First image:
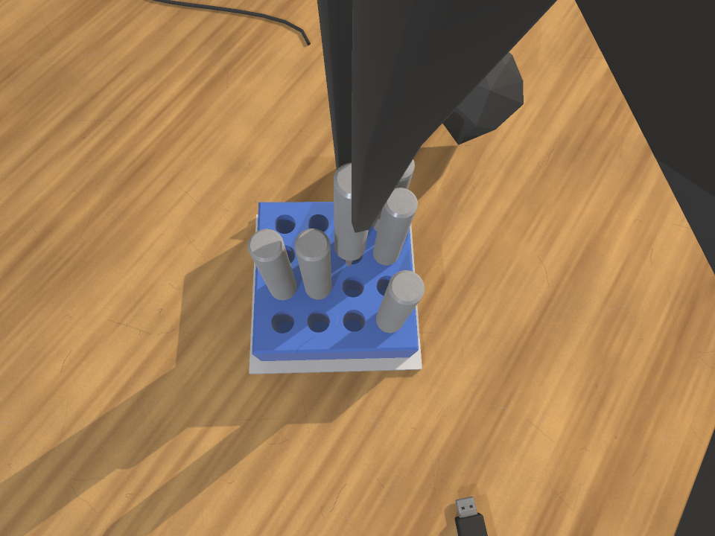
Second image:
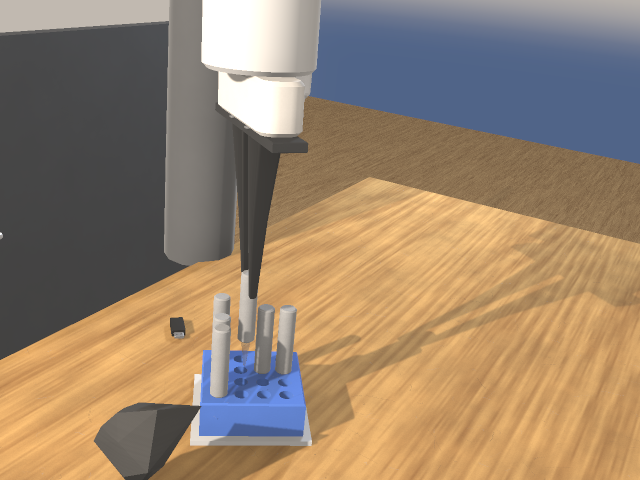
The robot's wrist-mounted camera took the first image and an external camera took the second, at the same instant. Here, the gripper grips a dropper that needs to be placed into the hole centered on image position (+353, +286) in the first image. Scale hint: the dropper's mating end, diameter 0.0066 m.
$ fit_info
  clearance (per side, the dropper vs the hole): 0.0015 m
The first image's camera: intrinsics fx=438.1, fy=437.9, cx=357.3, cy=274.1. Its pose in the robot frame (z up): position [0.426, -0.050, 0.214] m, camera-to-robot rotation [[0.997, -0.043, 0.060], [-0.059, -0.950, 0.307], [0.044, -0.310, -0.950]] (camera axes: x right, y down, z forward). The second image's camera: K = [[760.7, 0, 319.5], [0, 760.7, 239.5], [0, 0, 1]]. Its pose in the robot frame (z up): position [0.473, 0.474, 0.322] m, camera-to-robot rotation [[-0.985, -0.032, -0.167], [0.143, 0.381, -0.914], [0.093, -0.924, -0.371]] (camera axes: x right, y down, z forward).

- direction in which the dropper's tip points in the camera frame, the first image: [-0.04, 0.31, 0.95]
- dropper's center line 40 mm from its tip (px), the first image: [351, 226]
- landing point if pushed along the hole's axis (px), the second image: [243, 375]
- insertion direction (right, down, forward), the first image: [-0.04, 0.31, 0.95]
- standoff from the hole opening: 8 mm
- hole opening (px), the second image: [240, 370]
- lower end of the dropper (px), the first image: [348, 265]
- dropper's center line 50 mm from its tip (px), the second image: [248, 302]
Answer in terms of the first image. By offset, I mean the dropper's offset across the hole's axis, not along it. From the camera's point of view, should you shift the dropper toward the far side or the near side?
The near side
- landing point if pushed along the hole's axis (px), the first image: [348, 271]
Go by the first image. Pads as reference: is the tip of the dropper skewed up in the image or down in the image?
down
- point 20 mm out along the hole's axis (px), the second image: [242, 345]
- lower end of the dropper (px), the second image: [244, 365]
